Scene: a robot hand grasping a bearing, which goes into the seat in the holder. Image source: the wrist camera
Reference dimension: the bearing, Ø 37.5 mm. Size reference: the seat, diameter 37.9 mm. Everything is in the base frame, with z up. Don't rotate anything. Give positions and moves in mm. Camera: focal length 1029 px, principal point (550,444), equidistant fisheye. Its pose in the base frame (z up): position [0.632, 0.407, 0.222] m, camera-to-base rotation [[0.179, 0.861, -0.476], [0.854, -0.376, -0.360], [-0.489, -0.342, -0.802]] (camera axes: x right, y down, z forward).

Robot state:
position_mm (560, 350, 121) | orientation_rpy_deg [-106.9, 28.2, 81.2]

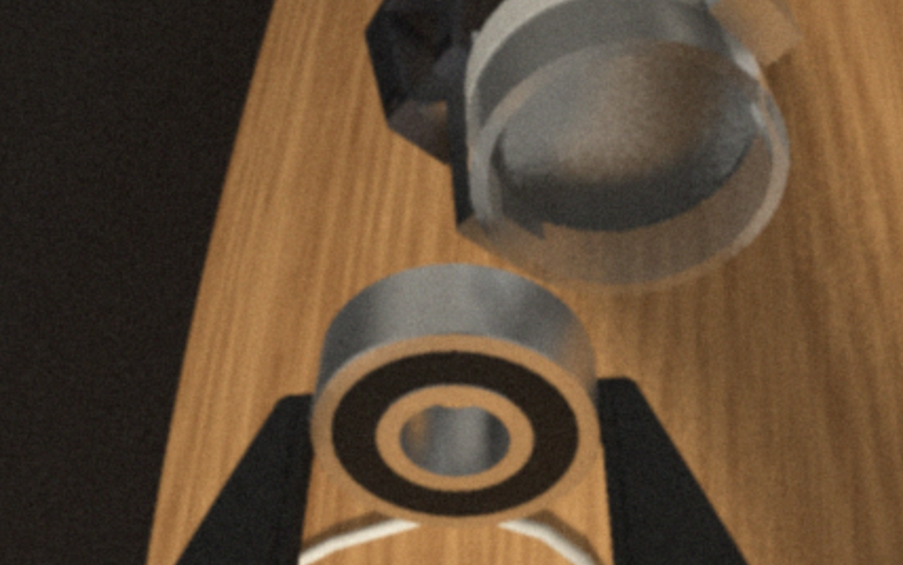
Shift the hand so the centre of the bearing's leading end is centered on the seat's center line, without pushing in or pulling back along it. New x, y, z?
(559, 382, 127)

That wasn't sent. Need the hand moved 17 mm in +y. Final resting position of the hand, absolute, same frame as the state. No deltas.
(560, 367, 121)

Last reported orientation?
[-106.9, 28.2, 81.2]
